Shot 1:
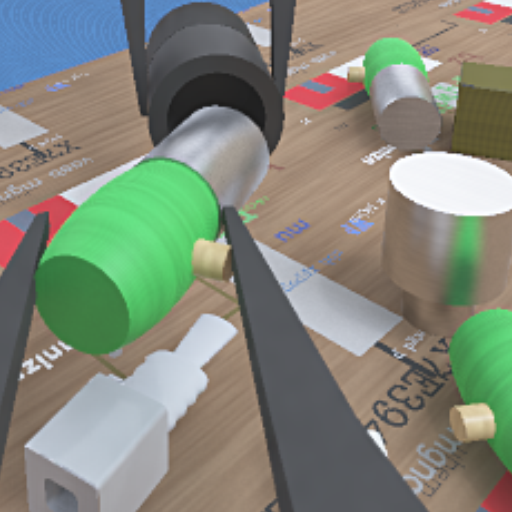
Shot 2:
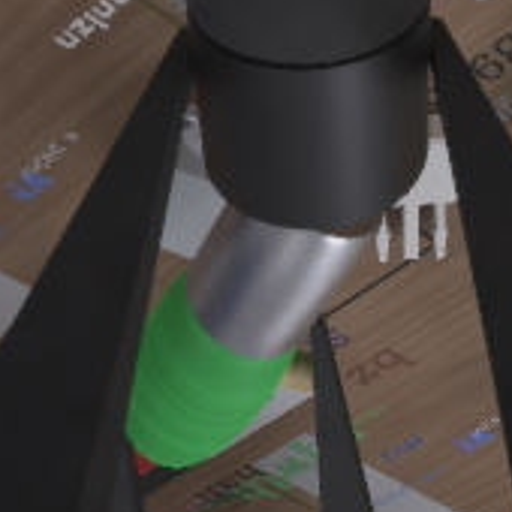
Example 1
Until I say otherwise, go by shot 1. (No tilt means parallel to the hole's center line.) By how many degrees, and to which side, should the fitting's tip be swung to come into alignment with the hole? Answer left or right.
27 degrees, left
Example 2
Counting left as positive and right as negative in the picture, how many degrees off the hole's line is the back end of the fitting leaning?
27°
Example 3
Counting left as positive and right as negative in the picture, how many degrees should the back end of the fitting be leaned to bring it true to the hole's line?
-27°
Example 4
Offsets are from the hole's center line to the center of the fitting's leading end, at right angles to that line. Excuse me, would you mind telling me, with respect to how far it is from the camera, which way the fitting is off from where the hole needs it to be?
Too far from the camera
